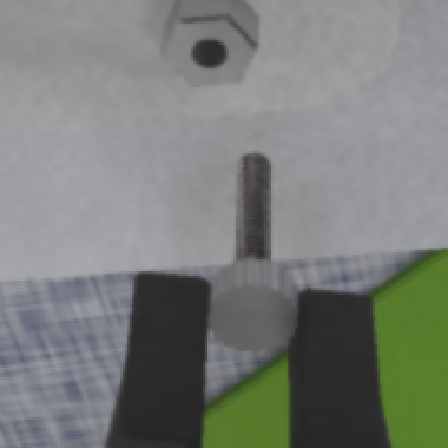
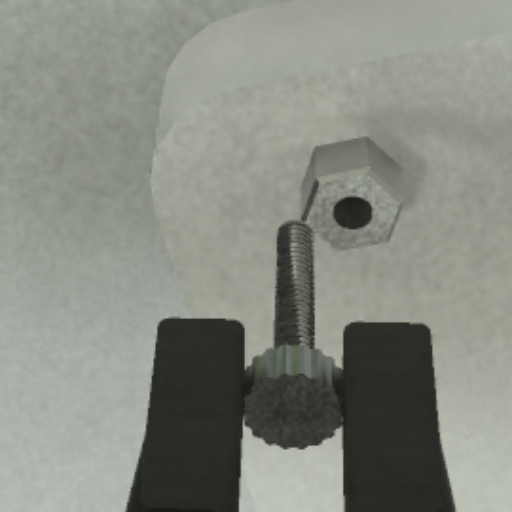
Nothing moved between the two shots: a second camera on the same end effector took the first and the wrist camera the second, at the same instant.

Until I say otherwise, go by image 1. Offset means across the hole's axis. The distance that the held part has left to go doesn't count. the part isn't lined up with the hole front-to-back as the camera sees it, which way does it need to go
forward, toward the camera

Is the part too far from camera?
Yes

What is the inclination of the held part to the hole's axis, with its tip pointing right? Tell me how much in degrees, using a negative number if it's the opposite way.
-0.5

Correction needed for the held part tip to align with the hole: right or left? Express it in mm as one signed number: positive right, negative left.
-4.5

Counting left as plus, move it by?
4.5 mm

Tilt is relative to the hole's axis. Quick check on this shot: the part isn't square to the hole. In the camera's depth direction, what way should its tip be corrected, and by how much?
Toward the camera, 2.9°
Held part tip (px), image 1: [254, 164]
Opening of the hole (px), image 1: [209, 53]
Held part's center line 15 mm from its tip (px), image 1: [252, 281]
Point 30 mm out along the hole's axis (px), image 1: [191, 291]
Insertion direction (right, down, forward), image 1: [0.04, -0.54, 0.84]
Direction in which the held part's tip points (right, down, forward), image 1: [0.03, -0.49, 0.87]
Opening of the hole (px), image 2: [352, 212]
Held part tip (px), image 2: [295, 233]
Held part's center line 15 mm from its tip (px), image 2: [293, 368]
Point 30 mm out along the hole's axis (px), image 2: [364, 467]
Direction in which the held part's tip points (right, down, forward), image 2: [0.03, -0.49, 0.87]
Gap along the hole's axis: 9.4 mm
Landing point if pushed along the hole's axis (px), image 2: [296, 166]
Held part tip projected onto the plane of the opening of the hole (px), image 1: [256, 99]
